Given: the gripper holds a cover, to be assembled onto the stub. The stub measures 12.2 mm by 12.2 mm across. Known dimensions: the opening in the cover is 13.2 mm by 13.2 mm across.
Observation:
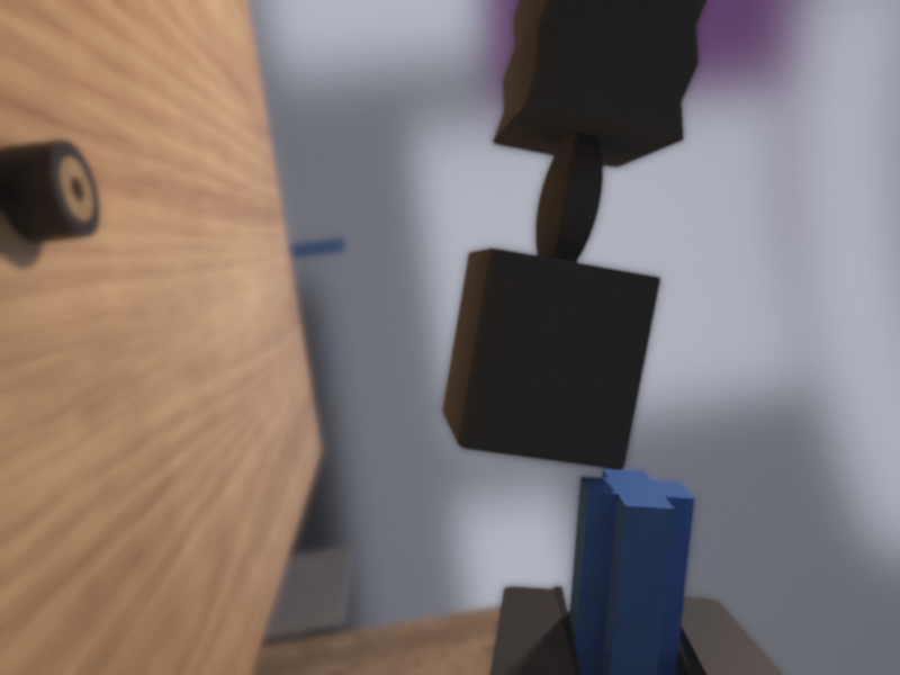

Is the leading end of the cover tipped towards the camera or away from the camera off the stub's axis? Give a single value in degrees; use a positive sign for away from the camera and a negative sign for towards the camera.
-5
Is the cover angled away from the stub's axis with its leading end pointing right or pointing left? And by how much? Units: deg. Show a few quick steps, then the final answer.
Leading end at [524, 438]
50 mm back along its center line: [594, 49]
If it were straight, that would be at [552, 36]
The difference has a component of 40.7 px right
At about 8.28 px/mm, that's 40.7 / 8.28 = 4.9 mm
Its tail end leans asin(4.9 / 50) = 6° that way, so its leading end points left
So: left, 6°
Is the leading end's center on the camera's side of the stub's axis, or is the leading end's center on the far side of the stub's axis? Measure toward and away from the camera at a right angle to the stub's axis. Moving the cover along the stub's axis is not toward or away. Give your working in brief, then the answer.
Leading end at [524, 438], stub at [635, 486]
Gap along the axis ≈ 2.5 mm
Pushed straight on, it lands at [523, 457]
Its miss has a component of 16.0 px away from the camera
Scale that way ≈ 2.61 px/mm
Offset = 16.0 / 2.61 = 6.1 mm
So: far side
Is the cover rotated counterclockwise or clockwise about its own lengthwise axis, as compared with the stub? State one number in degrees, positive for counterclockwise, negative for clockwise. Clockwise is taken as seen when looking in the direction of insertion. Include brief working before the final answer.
Across its leading end, its midline runs from [447, 427] to [598, 448]
Matched to the stub, that would run from [447, 425] to [601, 451]
So it's rolled about 8° counterclockwise
So: 8
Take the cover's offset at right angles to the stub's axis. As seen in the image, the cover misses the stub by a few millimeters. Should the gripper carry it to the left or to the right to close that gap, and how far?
To the right, 13.9 mm
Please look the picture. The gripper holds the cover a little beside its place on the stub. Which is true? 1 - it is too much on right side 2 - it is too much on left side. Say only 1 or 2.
2
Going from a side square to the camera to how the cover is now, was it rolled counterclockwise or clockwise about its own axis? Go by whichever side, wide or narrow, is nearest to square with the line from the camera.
counterclockwise
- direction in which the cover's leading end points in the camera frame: [-0.16, 0.98, 0.08]
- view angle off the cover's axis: 78°
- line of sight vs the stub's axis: 71°
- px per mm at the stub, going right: 8.8
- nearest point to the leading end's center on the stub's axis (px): [637, 466]
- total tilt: 7°
